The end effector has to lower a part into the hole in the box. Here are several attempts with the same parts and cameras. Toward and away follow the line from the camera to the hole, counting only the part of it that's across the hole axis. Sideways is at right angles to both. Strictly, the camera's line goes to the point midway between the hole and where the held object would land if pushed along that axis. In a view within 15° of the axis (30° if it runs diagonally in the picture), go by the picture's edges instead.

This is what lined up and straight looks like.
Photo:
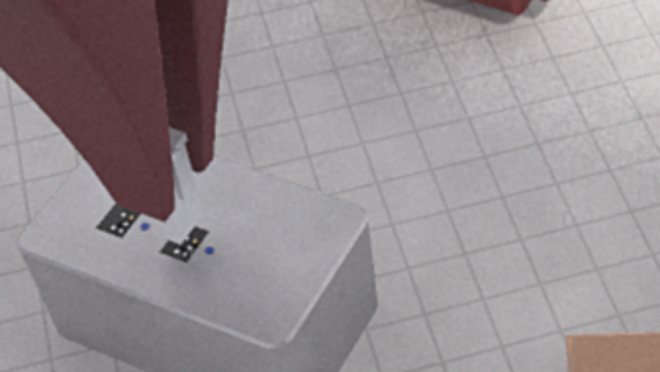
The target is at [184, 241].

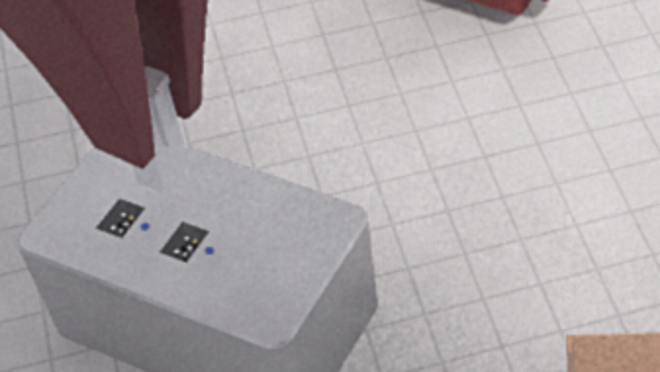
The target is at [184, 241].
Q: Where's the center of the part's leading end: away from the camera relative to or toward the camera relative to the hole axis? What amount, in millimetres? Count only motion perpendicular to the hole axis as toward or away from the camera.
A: 1.4 mm toward

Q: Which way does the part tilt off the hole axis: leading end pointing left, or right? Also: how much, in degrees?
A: 0.5 deg right

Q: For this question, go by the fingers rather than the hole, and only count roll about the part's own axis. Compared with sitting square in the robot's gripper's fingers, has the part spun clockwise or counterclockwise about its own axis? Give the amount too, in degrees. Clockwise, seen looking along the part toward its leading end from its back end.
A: 5.1 deg counterclockwise

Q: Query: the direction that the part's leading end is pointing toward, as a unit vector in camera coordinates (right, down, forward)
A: [0.03, 0.56, 0.82]

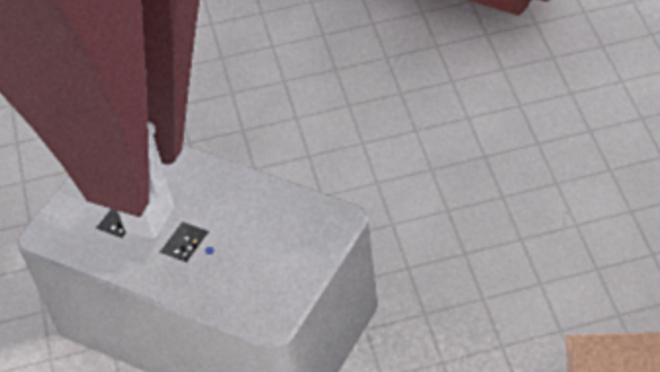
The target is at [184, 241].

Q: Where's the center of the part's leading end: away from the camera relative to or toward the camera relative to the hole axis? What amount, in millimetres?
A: 1.8 mm toward

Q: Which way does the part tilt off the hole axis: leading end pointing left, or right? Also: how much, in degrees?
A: 0.0 deg

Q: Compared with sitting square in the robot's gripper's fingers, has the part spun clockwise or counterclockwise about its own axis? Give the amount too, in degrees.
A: 0.0 deg

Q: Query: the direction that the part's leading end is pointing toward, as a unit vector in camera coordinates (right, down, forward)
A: [0.03, 0.57, 0.82]

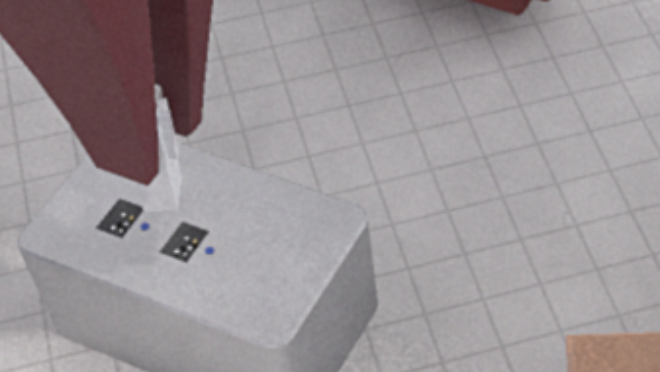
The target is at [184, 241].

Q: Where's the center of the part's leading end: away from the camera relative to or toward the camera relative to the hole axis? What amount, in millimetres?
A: 6.8 mm toward

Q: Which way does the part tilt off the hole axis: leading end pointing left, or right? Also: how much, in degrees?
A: 1.7 deg left

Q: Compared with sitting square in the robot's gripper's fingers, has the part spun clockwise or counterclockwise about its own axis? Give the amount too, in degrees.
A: 27.6 deg counterclockwise

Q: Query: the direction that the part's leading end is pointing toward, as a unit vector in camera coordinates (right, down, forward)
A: [0.01, 0.61, 0.79]

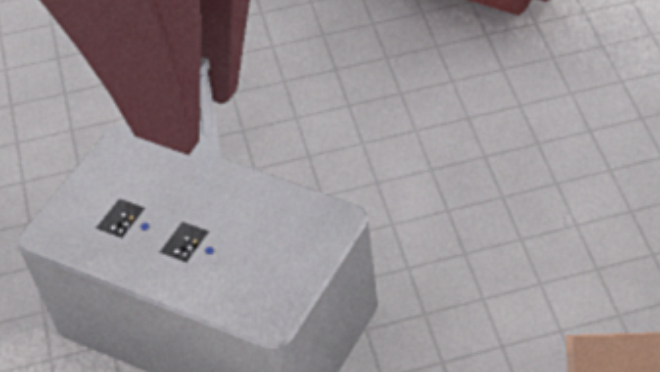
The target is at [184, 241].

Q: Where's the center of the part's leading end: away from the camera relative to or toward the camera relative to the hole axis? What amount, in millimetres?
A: 6.1 mm toward

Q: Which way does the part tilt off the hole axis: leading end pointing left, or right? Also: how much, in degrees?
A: 3.1 deg left

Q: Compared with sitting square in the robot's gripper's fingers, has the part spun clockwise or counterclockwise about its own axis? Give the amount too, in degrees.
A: 1.5 deg counterclockwise

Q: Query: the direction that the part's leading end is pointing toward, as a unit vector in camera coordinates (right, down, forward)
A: [-0.01, 0.63, 0.78]

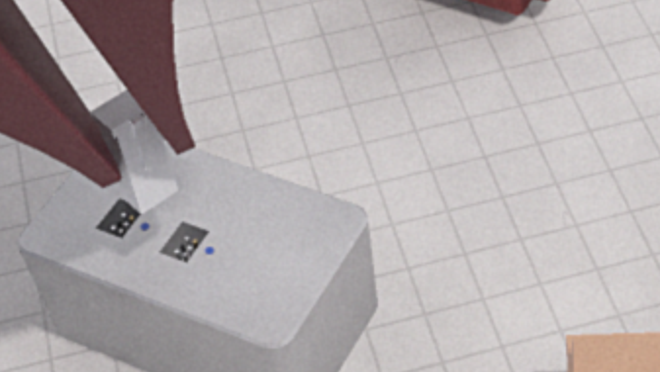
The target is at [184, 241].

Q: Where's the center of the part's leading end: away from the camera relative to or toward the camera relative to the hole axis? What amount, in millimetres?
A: 1.2 mm toward

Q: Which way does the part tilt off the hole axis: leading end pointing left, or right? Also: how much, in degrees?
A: 0.6 deg left

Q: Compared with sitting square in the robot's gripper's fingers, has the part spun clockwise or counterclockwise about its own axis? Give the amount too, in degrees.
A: 23.6 deg counterclockwise

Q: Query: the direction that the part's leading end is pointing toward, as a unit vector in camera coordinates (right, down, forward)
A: [0.03, 0.60, 0.80]

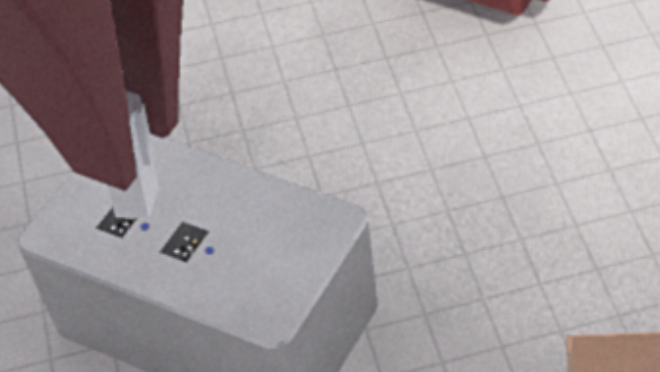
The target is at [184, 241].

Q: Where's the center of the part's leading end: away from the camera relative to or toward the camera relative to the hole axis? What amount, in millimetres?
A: 6.6 mm toward

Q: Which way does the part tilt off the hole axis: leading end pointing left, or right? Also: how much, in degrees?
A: 4.2 deg left

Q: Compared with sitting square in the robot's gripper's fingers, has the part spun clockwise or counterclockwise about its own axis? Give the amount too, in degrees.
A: 21.8 deg counterclockwise

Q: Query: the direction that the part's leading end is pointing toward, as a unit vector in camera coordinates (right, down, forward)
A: [-0.01, 0.66, 0.75]

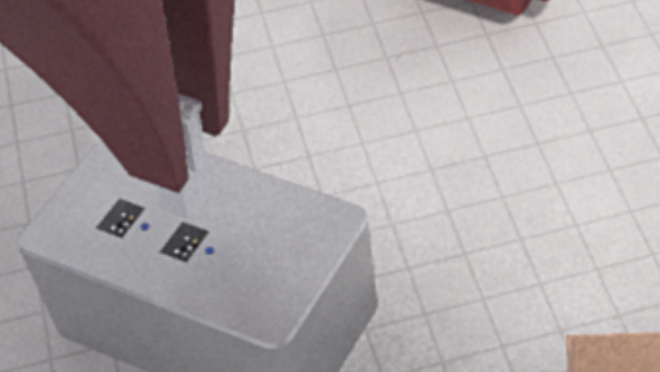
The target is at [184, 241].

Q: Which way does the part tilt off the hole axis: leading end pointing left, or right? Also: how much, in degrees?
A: 4.2 deg left

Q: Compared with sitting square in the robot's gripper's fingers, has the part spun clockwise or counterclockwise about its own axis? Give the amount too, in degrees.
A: 0.0 deg

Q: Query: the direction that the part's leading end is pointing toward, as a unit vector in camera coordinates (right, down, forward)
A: [-0.02, 0.65, 0.76]
